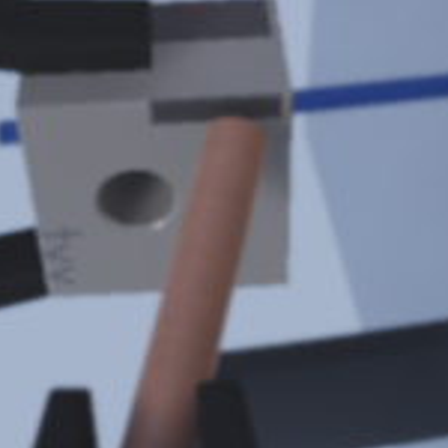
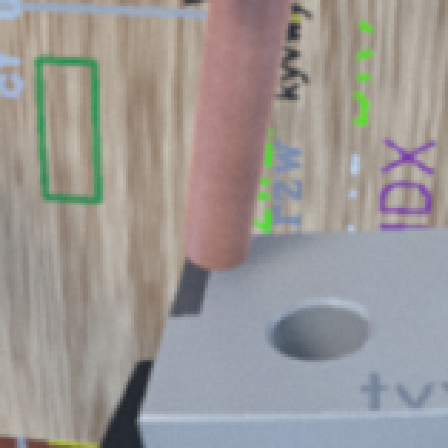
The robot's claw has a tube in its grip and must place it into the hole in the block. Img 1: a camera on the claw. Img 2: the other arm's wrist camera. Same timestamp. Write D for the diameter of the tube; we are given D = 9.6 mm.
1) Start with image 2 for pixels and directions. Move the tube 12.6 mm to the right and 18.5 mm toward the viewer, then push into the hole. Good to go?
Not yet. Swing the tube's back end 11 degrees to the left and 18 degrees away from the viewer, pivoting on its leading end. Then make that move, and push it straight in.
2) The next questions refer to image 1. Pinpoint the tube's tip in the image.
(237, 137)
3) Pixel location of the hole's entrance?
(137, 201)
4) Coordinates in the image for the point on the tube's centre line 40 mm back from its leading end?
(177, 371)
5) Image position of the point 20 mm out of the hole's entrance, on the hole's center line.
(136, 291)
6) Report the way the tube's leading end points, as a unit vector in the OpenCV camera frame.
[0.22, -0.77, 0.60]
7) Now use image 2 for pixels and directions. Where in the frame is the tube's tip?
(216, 244)
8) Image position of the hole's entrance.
(320, 328)
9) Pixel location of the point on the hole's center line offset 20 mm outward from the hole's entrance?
(309, 187)
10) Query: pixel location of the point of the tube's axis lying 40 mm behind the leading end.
(249, 6)
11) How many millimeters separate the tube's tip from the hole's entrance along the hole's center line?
3.1 mm
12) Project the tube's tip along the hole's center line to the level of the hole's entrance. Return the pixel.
(218, 263)
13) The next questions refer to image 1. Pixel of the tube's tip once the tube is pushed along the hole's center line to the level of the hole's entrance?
(236, 124)
